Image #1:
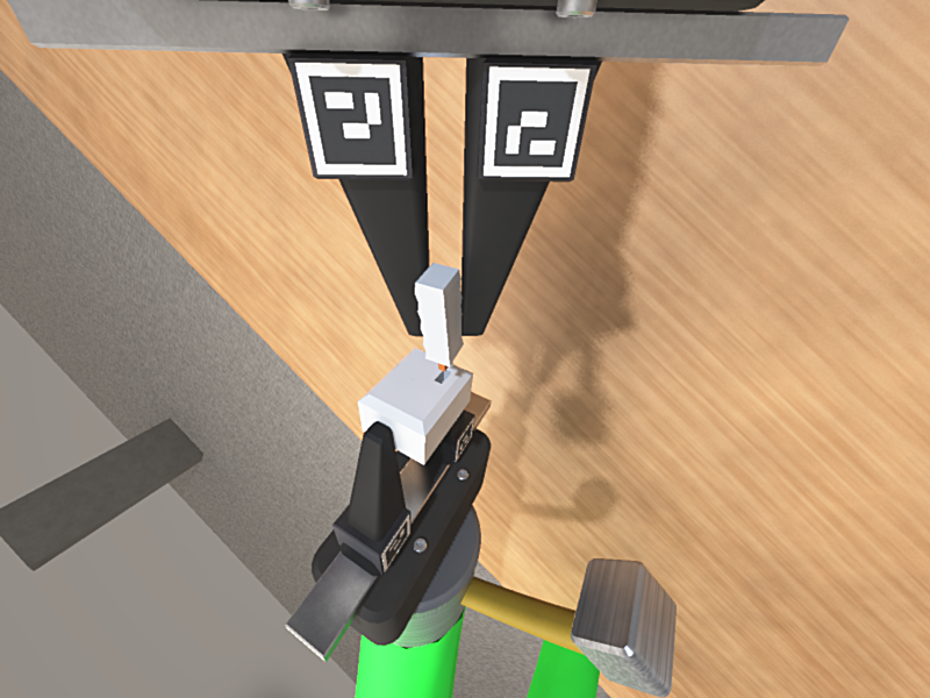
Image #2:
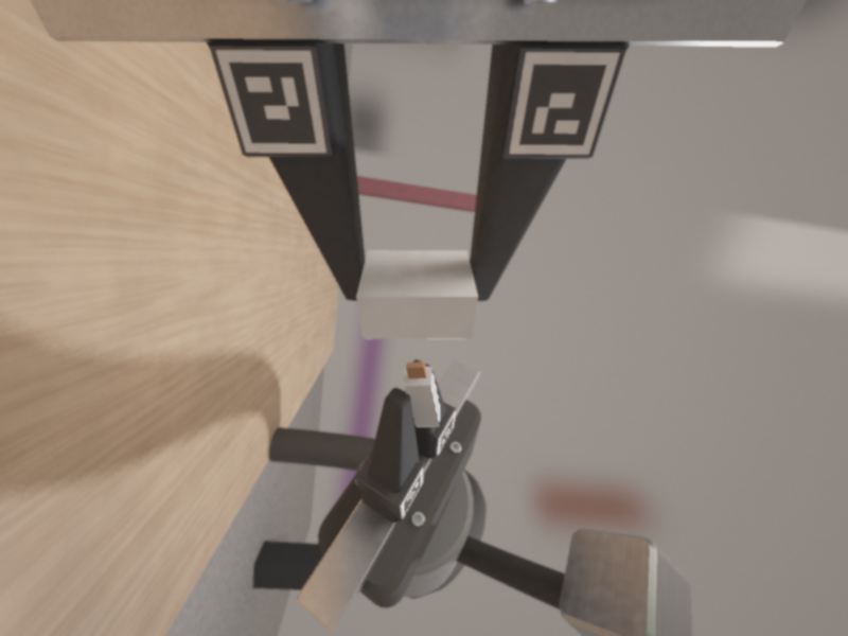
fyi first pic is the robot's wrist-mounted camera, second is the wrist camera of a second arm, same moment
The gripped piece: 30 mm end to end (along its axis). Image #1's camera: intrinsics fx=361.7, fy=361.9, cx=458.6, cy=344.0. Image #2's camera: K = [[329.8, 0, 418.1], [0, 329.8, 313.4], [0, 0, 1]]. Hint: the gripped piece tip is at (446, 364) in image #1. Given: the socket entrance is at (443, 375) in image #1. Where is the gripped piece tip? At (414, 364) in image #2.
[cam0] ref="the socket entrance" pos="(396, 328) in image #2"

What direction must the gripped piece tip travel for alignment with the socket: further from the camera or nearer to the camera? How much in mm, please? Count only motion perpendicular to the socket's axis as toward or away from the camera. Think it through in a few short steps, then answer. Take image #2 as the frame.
Image #2: leading end at (414, 364), socket at (396, 328)
Image #1: leading end at (446, 364), socket at (443, 375)
Let g be the gap along the axis, d the offset away from image #2's camera, and s the offset to the right in image #2
s ≈ 5.1 mm
In image #2 it looks 11.0 mm out along the axis: 0.75 g - 0.66 d + 0.02 s = 11.0
In image #1 it looks 3.3 mm out along the axis: 0.7 g + 0.37 d - 0.61 s = 3.3
Solving: g = 11.2 mm, d = -3.8 mm
So: 3.8 mm further
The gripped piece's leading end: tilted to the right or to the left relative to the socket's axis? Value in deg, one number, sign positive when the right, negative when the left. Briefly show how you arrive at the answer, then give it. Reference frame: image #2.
Leading end at (414, 364)
20 mm back along its center line: (424, 403)
If it were straight, that would be at (415, 405)
The difference has a component of 9.6 px to the right
At about 2.98 px/mm, that's 9.6 / 2.98 = 3.2 mm
Its rear end leans asin(3.2 / 20) = 9° that way, so its leading end points to the left
So: -9
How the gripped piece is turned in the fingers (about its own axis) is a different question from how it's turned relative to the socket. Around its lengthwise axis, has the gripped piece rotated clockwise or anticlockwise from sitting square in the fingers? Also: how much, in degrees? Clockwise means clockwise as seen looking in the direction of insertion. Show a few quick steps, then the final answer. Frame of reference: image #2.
Across its leading end, its midline runs from (405, 365) to (424, 364)
Square in the fingers, that would run from (407, 362) to (422, 367)
So it's rolled about 27° clockwise
So: 27 deg clockwise
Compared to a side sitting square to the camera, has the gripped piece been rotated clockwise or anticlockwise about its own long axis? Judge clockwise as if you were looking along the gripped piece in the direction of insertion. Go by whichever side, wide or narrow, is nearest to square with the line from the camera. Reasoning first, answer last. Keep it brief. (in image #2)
Across its leading end, its midline runs from (405, 365) to (424, 364)
Square to the camera, that would run from (406, 367) to (423, 362)
So it's rolled about 15° anticlockwise
So: anticlockwise
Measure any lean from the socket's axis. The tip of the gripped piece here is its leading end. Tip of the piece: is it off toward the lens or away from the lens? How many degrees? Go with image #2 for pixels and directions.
Toward the lens, 2°
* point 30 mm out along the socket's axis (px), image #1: (448, 293)
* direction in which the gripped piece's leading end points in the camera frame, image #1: [0.04, 0.68, 0.73]
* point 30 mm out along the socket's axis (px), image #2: (399, 394)
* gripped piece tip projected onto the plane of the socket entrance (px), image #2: (414, 337)
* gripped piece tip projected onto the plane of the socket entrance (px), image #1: (444, 391)
